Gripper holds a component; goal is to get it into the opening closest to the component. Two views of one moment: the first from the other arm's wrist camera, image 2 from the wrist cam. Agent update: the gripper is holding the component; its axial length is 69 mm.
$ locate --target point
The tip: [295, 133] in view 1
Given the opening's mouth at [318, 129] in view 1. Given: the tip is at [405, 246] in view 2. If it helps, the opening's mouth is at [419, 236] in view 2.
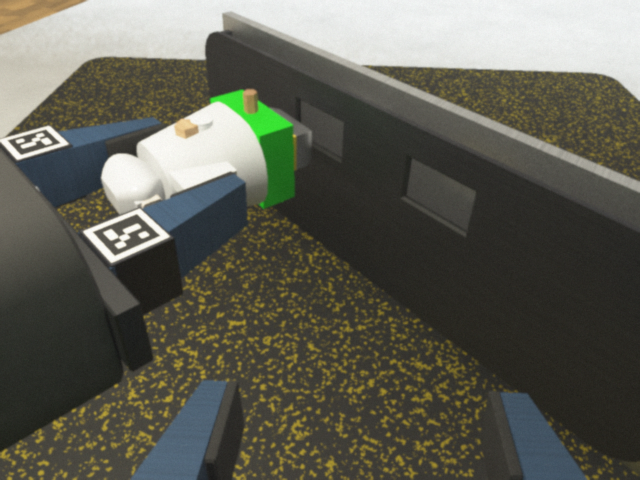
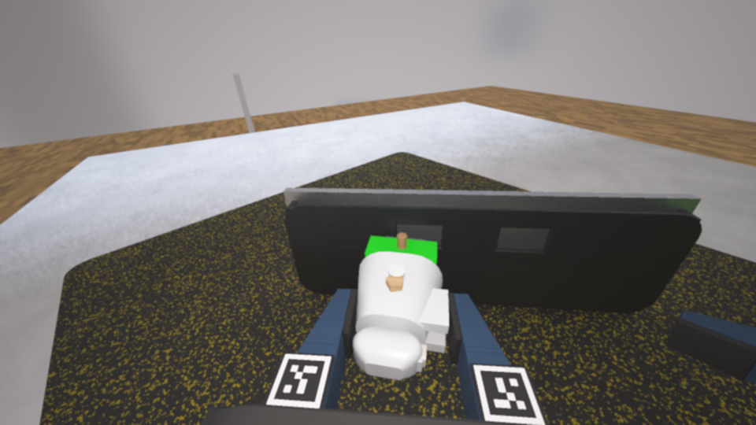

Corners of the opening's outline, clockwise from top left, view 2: [396, 225], [442, 226], [440, 248], [397, 246]
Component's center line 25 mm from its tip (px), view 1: [236, 153]
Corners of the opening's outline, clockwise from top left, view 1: [296, 99], [341, 122], [340, 160], [296, 135]
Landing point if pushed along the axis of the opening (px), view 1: [305, 130]
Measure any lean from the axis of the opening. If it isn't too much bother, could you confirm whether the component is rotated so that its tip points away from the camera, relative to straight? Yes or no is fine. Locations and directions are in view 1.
No
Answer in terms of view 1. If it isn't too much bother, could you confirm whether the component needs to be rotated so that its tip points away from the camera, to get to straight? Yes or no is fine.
Yes
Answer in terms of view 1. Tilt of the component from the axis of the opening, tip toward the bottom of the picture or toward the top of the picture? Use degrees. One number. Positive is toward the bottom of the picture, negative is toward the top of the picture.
1
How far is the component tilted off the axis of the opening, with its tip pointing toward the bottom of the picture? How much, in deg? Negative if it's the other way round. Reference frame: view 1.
1
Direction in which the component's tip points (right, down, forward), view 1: [0.80, -0.37, 0.47]
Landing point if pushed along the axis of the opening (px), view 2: [405, 241]
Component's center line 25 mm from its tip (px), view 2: [399, 279]
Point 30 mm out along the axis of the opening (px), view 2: [419, 275]
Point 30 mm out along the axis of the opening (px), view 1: [249, 154]
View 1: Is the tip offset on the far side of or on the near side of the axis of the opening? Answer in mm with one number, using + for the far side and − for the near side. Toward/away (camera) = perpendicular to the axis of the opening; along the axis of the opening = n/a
8.0
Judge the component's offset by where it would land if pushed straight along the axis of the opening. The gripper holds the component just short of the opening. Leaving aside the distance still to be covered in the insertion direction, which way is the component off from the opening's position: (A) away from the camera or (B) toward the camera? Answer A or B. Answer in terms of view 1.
A
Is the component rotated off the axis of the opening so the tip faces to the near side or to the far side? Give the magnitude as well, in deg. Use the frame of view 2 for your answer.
Near side, 1°
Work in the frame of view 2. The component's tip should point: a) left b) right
a
